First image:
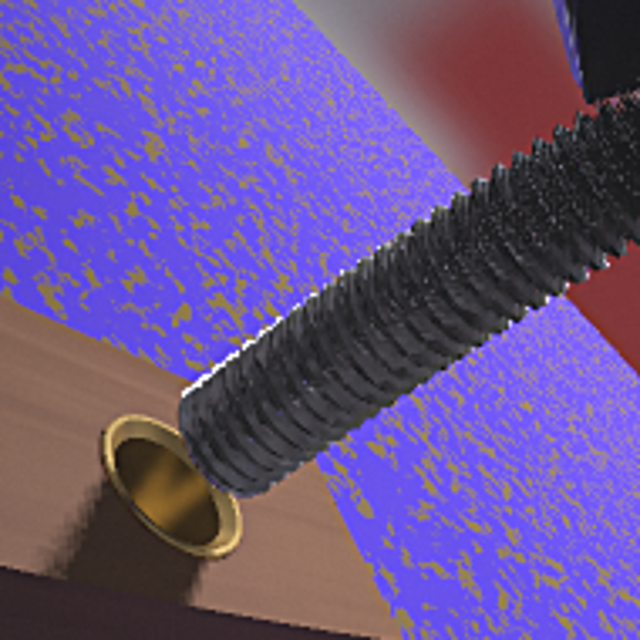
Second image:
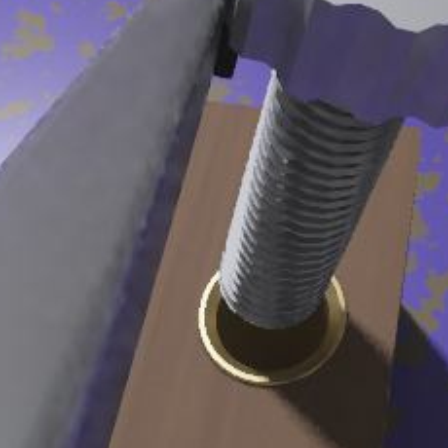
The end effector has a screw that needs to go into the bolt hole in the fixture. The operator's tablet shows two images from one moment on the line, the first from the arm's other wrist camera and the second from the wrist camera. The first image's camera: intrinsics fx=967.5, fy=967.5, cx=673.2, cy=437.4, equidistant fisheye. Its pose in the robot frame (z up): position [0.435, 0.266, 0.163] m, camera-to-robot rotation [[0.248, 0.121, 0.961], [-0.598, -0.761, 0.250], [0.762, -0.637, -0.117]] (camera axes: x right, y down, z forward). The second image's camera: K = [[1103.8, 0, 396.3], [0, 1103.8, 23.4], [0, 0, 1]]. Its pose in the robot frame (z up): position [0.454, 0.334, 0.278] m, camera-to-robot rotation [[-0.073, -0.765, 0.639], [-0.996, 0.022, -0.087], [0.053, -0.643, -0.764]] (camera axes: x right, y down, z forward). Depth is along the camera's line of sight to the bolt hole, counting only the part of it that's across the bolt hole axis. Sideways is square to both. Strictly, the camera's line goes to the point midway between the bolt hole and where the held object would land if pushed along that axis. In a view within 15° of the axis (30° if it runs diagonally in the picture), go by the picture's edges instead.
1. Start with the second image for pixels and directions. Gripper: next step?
Tilt the screw's rear end 11° to the left and 3° away from the viewer, pivoting on its tip. Shift the screw 1.5 mm toward the viewer. Then guide it straight in.
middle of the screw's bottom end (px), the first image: [221, 444]
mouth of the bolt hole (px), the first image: [175, 482]
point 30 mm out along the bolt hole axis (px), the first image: [300, 352]
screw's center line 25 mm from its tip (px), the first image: [340, 358]
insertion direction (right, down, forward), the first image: [-0.76, 0.64, 0.12]
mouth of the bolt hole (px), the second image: [272, 311]
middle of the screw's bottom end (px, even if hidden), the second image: [272, 279]
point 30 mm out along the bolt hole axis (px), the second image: [266, 231]
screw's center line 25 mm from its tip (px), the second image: [296, 213]
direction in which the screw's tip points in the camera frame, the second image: [-0.24, 0.61, 0.76]
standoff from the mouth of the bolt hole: 10.0 mm
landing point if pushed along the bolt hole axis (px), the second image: [274, 304]
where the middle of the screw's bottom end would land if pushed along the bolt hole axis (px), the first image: [182, 485]
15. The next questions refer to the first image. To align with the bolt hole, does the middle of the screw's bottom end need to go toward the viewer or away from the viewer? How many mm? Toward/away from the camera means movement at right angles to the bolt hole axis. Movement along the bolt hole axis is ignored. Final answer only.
toward, 1.0 mm
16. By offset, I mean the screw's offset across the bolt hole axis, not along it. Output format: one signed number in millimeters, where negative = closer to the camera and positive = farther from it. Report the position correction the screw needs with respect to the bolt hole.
-1.0
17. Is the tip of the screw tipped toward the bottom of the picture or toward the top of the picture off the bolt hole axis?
up
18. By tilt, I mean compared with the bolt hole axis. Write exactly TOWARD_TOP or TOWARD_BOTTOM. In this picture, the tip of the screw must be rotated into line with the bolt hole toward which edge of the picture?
TOWARD_BOTTOM
